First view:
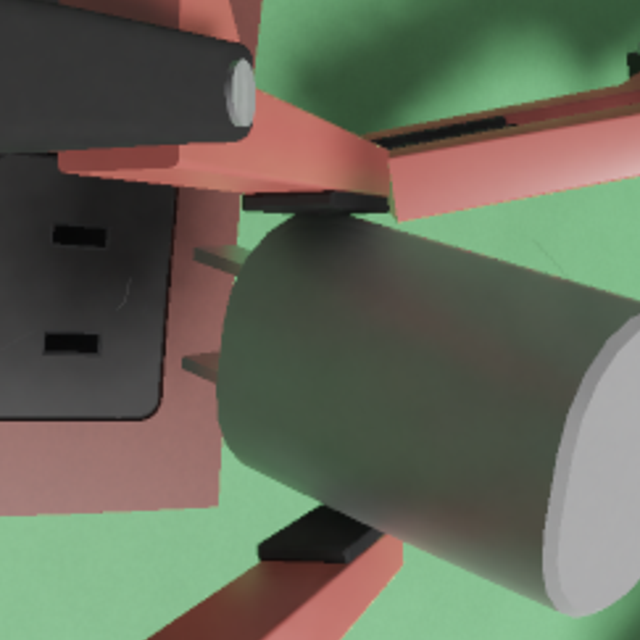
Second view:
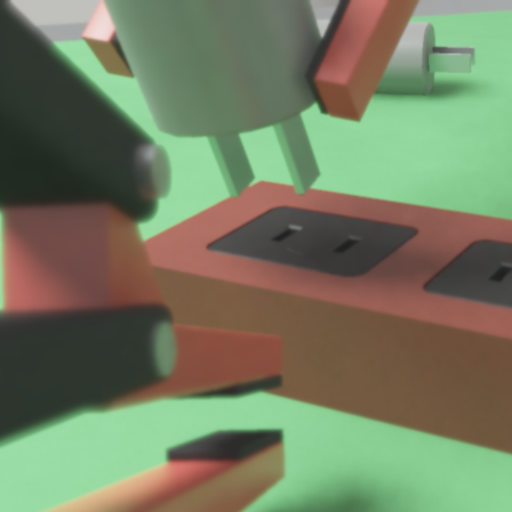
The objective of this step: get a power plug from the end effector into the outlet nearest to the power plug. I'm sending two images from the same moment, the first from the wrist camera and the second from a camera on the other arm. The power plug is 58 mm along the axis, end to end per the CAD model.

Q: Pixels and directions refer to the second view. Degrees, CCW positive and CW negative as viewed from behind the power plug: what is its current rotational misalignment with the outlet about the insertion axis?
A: 4°
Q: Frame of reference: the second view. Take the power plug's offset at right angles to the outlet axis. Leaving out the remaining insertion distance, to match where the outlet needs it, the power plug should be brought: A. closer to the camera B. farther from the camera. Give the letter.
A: B
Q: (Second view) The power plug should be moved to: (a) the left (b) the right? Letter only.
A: b
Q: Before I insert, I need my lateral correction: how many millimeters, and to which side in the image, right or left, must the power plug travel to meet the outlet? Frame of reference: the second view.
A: 6.0 mm, right
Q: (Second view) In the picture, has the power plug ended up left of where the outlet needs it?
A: Yes
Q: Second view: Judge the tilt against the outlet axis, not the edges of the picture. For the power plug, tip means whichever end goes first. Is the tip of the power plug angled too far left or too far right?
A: Too far right
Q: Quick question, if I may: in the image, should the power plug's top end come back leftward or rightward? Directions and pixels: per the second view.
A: It should come back 14° rightward.
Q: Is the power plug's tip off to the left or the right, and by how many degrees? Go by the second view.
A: The right, 14°
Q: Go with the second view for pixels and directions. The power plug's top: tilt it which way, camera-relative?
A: Away from the camera.
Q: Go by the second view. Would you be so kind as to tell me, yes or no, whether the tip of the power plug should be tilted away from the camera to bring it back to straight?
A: No
